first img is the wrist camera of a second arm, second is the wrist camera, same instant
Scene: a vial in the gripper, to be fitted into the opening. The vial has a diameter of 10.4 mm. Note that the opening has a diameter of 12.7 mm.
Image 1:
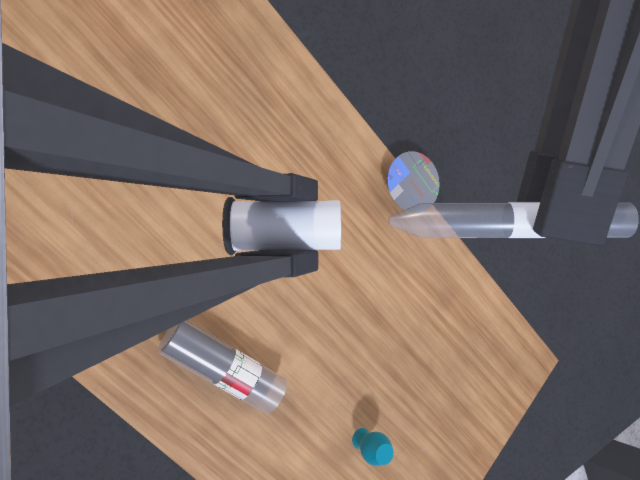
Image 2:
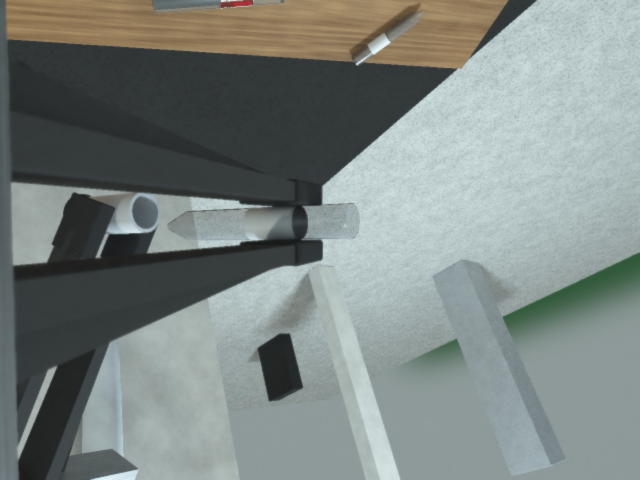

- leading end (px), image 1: [388, 220]
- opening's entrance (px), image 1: [339, 225]
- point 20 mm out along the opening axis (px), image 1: [403, 224]
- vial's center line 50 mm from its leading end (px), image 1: [556, 220]
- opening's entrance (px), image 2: [145, 212]
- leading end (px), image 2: [169, 226]
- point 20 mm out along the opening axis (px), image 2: [186, 209]
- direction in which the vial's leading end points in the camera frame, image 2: [-0.89, 0.01, 0.45]
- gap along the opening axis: 15 mm
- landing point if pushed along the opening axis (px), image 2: [140, 227]
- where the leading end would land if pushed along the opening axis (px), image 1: [340, 221]

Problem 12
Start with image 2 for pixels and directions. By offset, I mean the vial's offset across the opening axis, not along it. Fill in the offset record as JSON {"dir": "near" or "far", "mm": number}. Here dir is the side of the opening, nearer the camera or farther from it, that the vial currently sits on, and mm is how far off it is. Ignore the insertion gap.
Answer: {"dir": "near", "mm": 3}

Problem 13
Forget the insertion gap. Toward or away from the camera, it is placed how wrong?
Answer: Too much toward the camera

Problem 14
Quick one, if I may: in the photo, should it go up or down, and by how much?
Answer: Up, 6 mm

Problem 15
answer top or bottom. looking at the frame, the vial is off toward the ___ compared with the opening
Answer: bottom
